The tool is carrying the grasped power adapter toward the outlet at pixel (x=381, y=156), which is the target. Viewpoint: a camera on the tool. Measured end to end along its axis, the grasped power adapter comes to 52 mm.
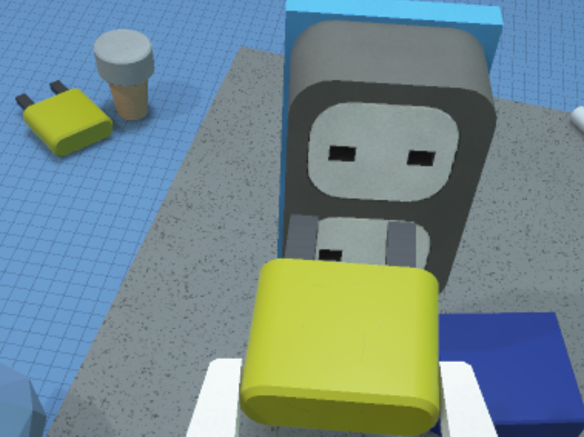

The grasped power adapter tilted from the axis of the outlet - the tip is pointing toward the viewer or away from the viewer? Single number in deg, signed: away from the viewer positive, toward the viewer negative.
1

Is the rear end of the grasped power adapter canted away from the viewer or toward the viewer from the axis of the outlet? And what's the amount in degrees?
Toward, 1°

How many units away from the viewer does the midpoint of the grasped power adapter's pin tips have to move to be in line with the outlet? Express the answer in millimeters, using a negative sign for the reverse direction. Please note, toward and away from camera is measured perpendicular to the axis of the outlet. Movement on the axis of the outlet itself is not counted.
18.4

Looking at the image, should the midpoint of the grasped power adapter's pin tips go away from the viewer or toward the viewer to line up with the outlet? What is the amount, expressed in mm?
Away, 18.4 mm

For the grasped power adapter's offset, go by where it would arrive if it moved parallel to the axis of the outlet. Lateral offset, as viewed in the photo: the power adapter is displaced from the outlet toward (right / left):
Left

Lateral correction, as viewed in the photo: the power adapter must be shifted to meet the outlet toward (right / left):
Right

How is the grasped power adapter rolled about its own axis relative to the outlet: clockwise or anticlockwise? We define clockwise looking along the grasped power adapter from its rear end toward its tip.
Anticlockwise

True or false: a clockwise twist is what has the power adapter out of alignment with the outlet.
False

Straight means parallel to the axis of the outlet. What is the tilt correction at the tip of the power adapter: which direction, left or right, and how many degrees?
Left, 4°

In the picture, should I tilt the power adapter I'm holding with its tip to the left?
Yes

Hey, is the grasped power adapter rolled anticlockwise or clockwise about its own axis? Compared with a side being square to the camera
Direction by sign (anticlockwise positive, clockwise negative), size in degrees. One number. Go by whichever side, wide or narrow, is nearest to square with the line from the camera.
0
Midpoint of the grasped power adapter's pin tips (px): x=352, y=223
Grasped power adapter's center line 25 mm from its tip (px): x=346, y=308
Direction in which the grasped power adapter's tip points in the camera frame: [0.08, -0.84, 0.54]
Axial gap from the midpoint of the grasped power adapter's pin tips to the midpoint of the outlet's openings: 44.6 mm
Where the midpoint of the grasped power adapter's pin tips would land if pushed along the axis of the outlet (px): x=349, y=100
